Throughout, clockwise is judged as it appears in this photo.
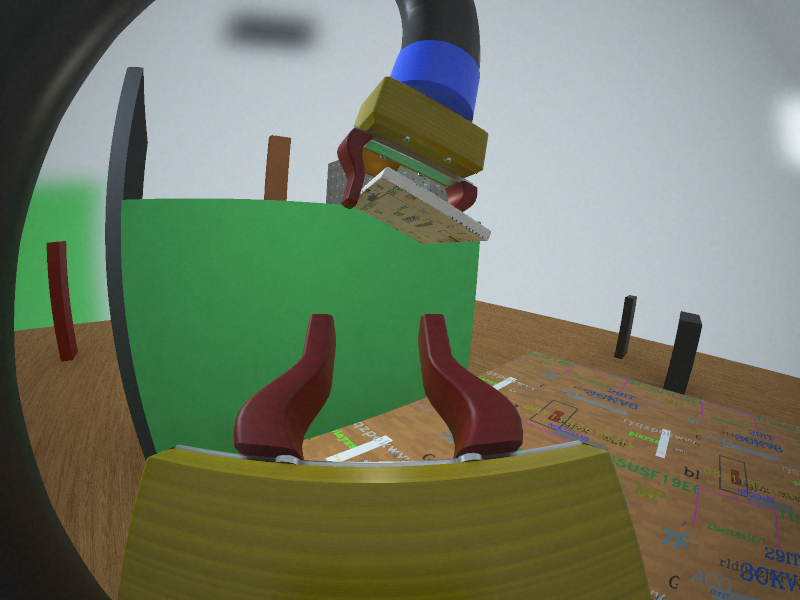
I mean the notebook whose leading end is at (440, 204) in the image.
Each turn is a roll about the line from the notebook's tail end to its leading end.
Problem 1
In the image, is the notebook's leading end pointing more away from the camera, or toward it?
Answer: Toward
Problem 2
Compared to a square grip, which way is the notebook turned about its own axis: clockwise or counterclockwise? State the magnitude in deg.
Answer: Clockwise, 9°
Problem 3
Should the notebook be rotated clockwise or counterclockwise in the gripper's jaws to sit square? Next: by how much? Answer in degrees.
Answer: Counterclockwise, 9°
